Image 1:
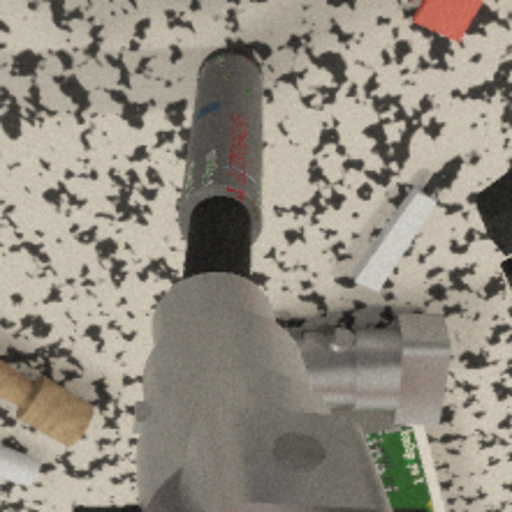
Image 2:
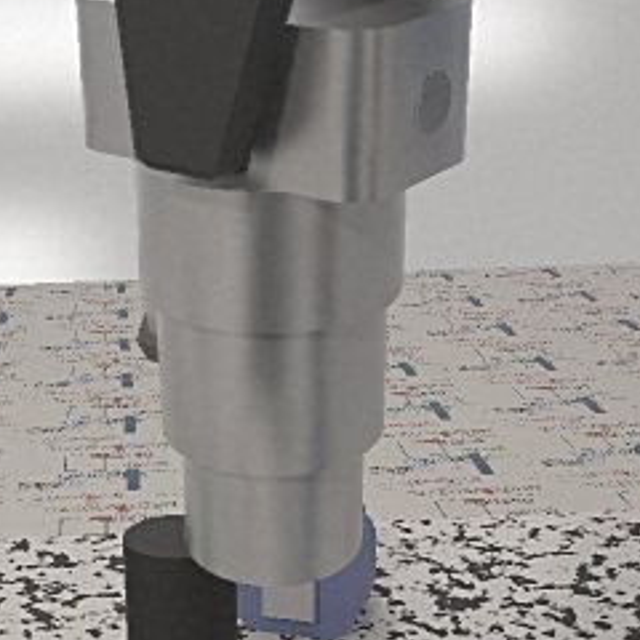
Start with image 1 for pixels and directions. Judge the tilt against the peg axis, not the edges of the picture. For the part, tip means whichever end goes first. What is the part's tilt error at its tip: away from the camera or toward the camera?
The tip is off by 4° away from the camera.
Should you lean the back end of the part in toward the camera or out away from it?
away
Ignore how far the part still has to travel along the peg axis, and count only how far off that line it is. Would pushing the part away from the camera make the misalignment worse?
No
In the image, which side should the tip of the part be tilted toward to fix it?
Right
